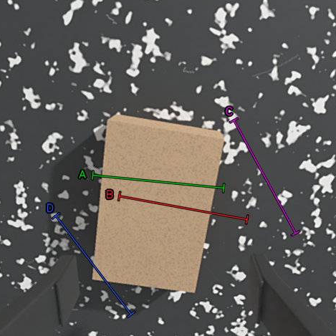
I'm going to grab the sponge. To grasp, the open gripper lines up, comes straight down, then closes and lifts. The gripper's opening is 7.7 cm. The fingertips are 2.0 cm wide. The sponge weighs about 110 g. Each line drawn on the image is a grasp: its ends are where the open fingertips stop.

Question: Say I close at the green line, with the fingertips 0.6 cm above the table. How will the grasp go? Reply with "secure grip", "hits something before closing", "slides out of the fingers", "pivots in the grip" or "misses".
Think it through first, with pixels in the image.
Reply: Open fingertips: [92, 175] and [223, 188]
Way in: clear.
The fingers overlap it by 2.0 cm from their tips.
Width at the pads: 6.0 cm
Once gripped, the pads press on it head-on.
Weight: about 110 g
Center of mass: [156, 205], 1.2 cm horizontally from the middle of where it's gripped
The pads can hold that.
Answer: secure grip
